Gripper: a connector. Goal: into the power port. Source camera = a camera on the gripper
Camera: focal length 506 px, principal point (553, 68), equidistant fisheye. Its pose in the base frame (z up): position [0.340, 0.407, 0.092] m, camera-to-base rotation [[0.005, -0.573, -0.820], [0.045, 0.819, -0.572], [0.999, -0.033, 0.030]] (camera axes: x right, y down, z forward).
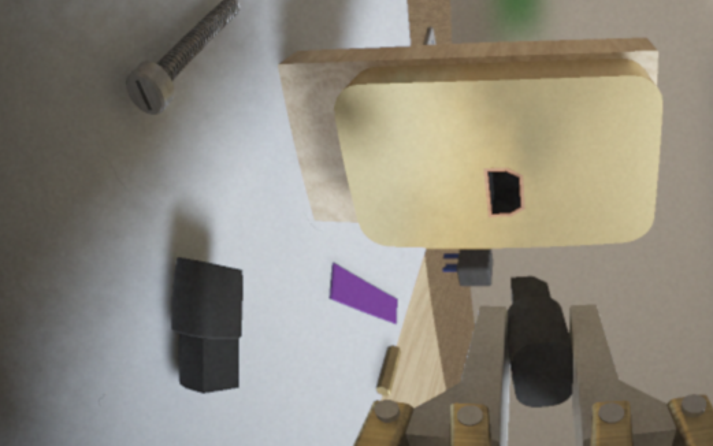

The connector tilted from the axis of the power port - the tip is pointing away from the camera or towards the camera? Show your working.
If it were straight, the connector would be seen about 45° from end-on
It's seen about 33° from end-on
Its rear end leans 45 - 33 = 12° towards the camera, so its tip points away from the camera
Final answer: away

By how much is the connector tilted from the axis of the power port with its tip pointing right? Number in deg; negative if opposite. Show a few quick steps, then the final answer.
Tip at (529, 300)
30 mm back along its center line: (542, 369)
If it were straight, that would be at (530, 388)
The difference has a component of 11.1 px right
At about 4.51 px/mm, that's 11.1 / 4.51 = 2.5 mm
Its rear end leans asin(2.5 / 30) = 5° that way, so its tip points left
Final answer: -5

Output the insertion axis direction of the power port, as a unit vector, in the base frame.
[-0.60, -0.80, 0.00]

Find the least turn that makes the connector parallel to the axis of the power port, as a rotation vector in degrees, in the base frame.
[-5, 3, 12]

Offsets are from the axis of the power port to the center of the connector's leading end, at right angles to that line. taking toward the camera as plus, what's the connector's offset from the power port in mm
-11.2 mm

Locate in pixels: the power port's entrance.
(504, 193)

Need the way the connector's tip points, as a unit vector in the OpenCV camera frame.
[-0.13, -0.10, 0.99]

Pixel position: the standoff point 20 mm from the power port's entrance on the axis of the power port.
(501, 229)

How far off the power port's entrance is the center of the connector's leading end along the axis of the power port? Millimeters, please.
37.5 mm

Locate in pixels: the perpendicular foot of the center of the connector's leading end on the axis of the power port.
(498, 269)

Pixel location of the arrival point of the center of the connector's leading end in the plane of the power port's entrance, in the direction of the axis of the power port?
(529, 222)
